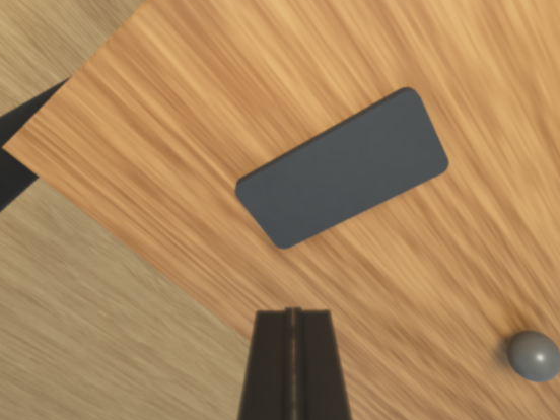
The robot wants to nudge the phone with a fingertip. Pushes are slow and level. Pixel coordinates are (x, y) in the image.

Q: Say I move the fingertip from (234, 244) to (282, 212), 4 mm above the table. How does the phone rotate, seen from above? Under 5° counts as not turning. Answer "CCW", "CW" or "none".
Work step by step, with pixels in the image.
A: In the image, it goes mostly right.
The center of mass is at (339, 175).
The push's line passes through the center of mass.
Pushing right, through the center of mass, slides it with almost no turn.
Answer: none
